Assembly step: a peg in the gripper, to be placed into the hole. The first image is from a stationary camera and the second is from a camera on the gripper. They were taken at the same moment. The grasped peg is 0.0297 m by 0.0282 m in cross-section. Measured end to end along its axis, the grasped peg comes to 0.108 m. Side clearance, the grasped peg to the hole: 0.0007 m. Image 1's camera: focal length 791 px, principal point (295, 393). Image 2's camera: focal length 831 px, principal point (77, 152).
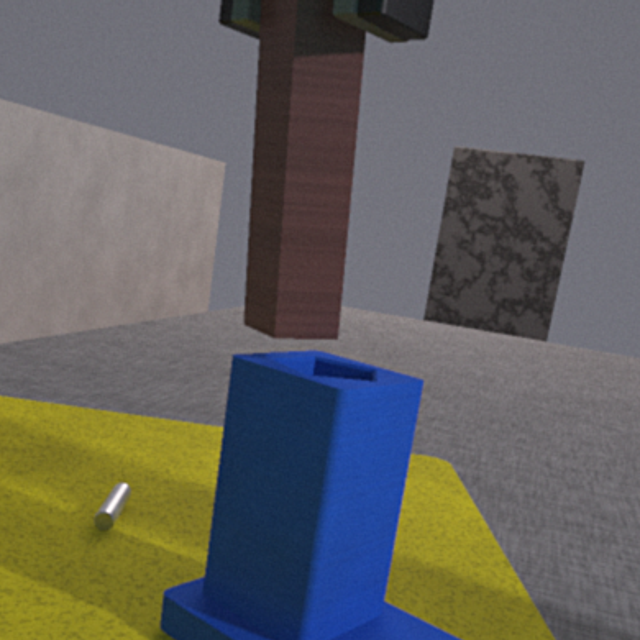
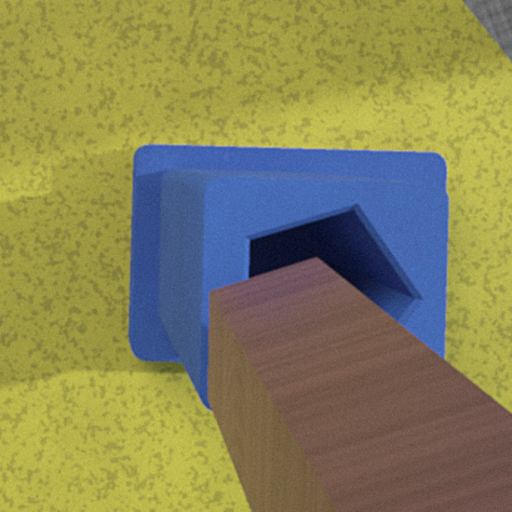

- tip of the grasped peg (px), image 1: (295, 329)
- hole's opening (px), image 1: (328, 367)
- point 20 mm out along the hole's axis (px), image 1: (339, 300)
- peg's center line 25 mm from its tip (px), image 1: (302, 243)
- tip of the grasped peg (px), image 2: (285, 345)
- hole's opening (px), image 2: (324, 297)
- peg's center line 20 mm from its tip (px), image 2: (319, 392)
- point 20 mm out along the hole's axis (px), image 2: (363, 320)
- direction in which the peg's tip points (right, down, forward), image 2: [0.00, -0.10, 0.99]
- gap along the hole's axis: 10 mm
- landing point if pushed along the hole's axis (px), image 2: (271, 332)
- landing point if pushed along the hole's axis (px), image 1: (291, 361)
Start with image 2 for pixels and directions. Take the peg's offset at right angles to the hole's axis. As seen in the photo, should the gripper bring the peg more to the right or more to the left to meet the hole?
It should bring it more to the right.
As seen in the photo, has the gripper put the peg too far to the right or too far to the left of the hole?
It has put it too far to the left.
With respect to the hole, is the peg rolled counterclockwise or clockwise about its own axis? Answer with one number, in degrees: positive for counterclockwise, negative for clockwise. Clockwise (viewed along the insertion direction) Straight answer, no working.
2
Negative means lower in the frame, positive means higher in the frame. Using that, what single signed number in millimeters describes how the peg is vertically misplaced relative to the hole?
-6 mm
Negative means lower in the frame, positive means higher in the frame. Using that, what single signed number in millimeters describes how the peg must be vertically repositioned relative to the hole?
+6 mm
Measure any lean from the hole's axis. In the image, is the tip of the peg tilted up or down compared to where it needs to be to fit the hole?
up
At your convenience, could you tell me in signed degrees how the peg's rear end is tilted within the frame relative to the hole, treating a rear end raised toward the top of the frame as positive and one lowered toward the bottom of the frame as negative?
-6°
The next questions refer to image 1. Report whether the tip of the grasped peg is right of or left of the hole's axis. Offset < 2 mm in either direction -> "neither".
left
